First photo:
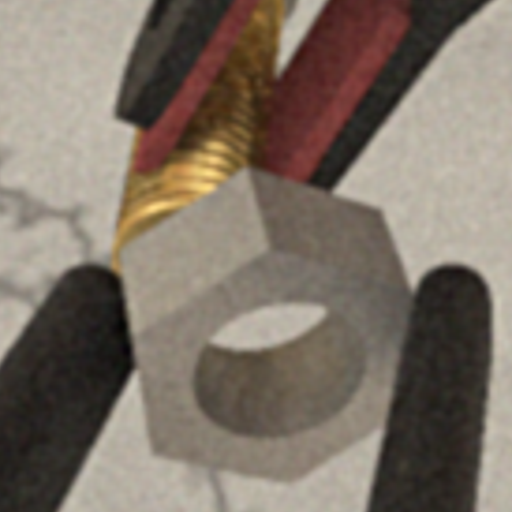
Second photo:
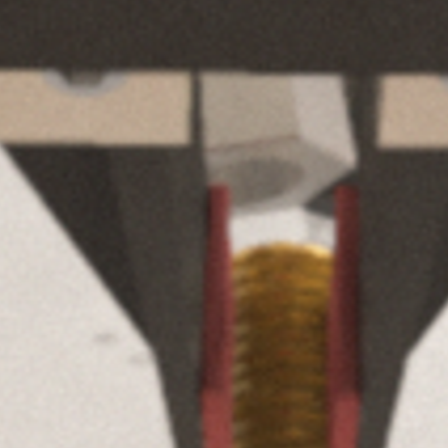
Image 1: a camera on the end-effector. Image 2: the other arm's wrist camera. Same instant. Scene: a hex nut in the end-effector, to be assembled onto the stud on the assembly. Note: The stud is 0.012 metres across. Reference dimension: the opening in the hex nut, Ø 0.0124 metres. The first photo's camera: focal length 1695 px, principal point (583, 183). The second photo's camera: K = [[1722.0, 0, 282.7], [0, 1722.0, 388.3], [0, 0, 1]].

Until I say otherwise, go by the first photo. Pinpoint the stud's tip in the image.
(186, 261)

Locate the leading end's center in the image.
(258, 285)

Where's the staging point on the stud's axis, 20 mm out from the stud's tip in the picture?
(161, 441)

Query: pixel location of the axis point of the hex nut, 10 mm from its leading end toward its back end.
(280, 371)

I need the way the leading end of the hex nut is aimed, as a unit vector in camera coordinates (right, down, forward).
[-0.31, -0.56, 0.77]

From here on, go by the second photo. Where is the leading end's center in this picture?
(241, 184)

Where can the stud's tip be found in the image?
(283, 265)

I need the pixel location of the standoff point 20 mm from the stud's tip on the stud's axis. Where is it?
(285, 83)

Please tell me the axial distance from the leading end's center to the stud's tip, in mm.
6.1

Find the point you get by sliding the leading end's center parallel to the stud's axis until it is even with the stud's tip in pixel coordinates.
(240, 243)

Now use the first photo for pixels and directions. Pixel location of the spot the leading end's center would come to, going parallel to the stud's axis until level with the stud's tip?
(262, 236)

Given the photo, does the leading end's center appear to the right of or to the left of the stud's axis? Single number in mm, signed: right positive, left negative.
5.6

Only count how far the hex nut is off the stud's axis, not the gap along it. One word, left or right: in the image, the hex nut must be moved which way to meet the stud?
left

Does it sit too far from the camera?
No.

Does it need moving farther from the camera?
Yes.

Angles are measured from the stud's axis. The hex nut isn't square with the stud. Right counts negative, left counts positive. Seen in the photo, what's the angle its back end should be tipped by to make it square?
12°

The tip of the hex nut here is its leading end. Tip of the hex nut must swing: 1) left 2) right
2

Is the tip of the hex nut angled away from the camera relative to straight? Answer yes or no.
yes

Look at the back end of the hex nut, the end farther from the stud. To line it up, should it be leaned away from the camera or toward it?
Away

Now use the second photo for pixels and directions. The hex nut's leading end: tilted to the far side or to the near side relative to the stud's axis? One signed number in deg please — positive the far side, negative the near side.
7

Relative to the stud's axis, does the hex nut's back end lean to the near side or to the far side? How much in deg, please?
7° to the near side
